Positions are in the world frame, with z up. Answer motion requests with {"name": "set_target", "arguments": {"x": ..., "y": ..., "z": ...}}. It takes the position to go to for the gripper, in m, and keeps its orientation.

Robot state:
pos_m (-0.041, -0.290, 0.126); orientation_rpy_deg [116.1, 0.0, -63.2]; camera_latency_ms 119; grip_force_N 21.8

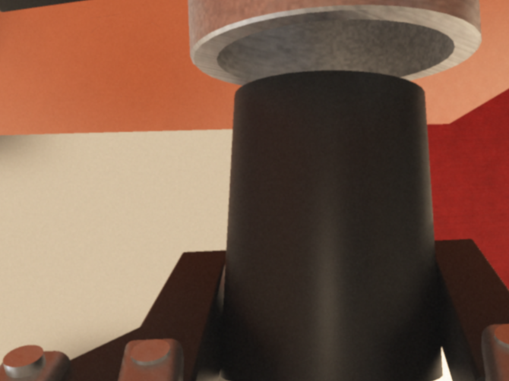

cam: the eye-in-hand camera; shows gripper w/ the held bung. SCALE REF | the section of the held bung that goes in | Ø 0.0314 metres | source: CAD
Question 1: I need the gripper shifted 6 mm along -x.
{"name": "set_target", "arguments": {"x": -0.047, "y": -0.290, "z": 0.126}}

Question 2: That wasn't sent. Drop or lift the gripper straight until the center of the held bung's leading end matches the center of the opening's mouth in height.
{"name": "set_target", "arguments": {"x": -0.041, "y": -0.290, "z": 0.124}}
